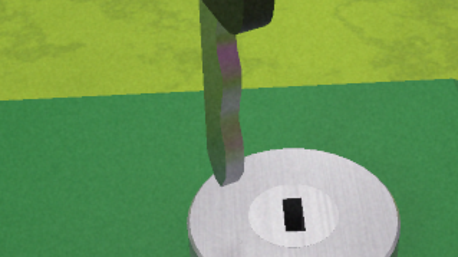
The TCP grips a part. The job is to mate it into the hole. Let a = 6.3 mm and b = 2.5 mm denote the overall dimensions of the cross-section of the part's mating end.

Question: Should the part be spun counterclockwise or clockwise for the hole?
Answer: Clockwise

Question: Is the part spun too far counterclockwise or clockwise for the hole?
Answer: Counterclockwise

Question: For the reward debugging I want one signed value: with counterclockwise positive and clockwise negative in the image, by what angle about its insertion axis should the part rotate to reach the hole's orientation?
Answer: -23°

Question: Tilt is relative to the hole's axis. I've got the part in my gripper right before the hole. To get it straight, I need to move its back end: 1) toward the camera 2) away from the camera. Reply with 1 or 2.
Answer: 2

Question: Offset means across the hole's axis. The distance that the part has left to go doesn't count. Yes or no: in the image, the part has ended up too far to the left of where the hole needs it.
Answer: Yes

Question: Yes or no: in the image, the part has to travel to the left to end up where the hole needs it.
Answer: No

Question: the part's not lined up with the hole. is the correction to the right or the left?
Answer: to the right
